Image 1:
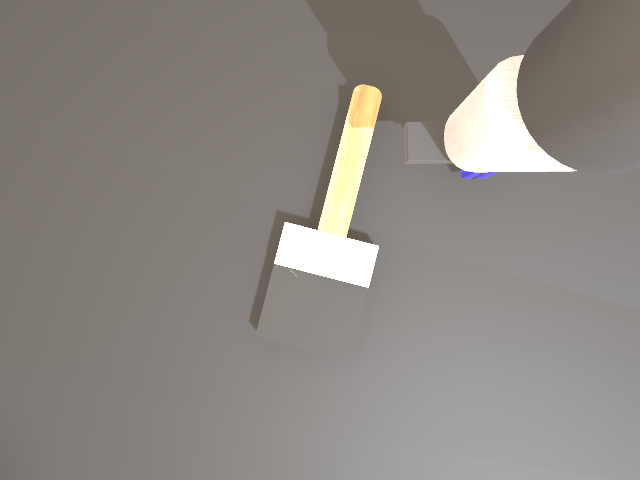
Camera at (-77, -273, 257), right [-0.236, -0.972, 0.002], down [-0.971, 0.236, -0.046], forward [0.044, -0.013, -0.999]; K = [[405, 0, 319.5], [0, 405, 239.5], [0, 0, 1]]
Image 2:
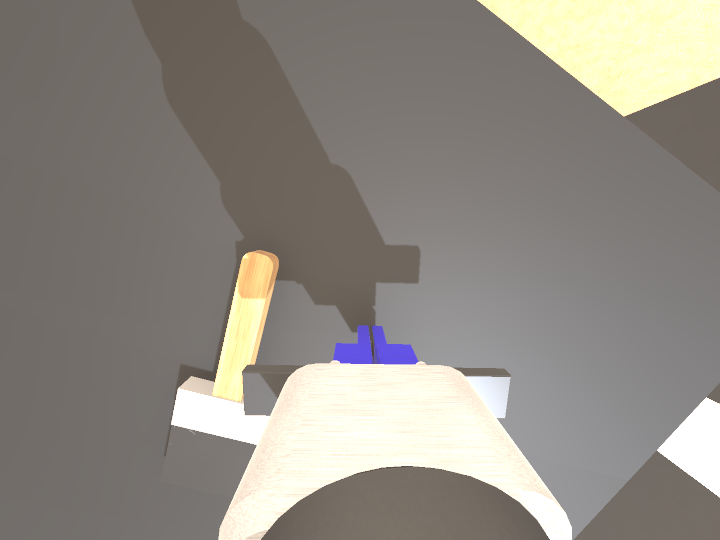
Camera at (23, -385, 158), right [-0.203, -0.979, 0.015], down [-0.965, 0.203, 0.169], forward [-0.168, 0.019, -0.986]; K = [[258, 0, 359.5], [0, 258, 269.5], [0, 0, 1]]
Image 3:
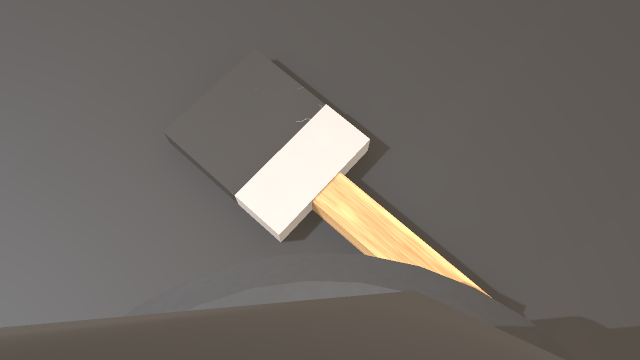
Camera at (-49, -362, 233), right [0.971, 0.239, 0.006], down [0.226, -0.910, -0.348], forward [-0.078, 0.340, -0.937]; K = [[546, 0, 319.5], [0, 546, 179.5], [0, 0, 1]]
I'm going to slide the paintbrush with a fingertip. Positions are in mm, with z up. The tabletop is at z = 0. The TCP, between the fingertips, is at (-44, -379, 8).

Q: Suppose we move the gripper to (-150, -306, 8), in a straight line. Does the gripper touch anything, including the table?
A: No

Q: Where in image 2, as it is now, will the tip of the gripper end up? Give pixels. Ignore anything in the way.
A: (296, 497)

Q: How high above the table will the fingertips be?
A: 8 mm
